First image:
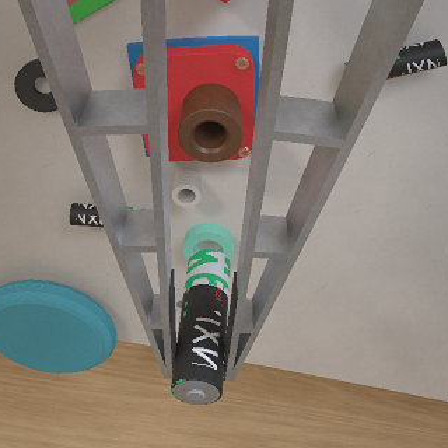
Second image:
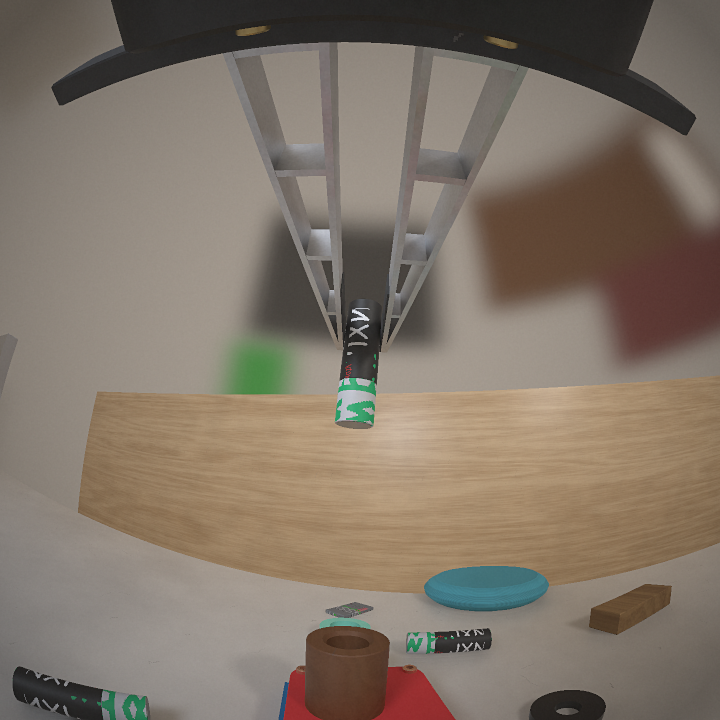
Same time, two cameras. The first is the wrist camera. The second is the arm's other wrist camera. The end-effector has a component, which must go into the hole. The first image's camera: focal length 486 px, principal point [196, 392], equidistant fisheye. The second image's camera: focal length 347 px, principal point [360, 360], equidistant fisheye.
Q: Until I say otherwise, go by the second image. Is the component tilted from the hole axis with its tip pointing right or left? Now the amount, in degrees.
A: Left, 2 degrees

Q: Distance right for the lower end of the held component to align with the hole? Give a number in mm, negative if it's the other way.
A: 1.8

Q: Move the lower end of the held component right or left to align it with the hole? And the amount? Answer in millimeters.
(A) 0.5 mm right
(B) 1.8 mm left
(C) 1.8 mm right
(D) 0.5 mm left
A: C

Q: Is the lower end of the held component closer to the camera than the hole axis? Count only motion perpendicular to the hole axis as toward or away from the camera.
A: No

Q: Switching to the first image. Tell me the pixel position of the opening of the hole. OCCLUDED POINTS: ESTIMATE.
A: [210, 137]

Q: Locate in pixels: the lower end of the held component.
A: [209, 263]

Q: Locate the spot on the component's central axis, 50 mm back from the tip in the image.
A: [196, 393]

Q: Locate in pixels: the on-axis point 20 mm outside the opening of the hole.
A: [208, 160]

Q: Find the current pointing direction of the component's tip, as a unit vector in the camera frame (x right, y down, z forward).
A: [0.09, -0.86, 0.50]

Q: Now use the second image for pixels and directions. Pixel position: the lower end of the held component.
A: [353, 425]

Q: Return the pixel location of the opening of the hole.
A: [348, 639]

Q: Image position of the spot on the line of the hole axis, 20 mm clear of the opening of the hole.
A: [350, 589]

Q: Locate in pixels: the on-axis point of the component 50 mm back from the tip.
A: [365, 307]

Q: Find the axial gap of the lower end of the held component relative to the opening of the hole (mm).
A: 79.4 mm

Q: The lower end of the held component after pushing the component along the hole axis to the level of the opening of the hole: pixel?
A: [343, 636]

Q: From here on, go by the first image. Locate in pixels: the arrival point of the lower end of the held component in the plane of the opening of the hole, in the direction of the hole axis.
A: [213, 142]

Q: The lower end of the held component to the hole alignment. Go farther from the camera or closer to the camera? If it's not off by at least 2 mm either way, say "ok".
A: Closer

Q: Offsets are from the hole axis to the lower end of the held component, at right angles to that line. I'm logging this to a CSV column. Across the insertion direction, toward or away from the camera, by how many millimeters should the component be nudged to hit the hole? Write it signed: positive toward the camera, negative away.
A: 2.9
